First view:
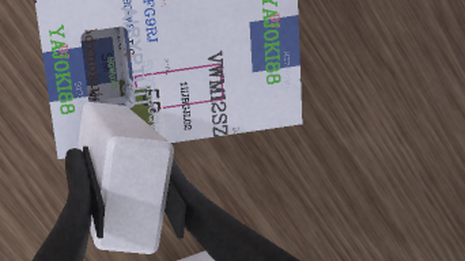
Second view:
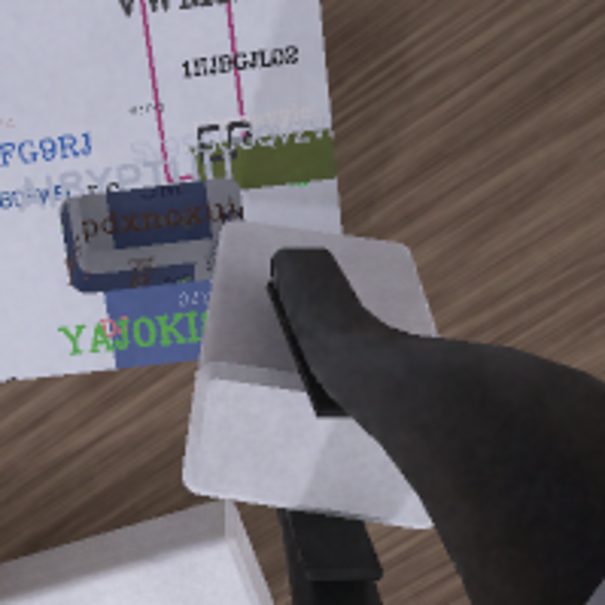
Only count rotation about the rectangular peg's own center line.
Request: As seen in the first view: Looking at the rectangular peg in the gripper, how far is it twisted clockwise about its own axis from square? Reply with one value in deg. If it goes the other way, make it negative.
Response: 5.6
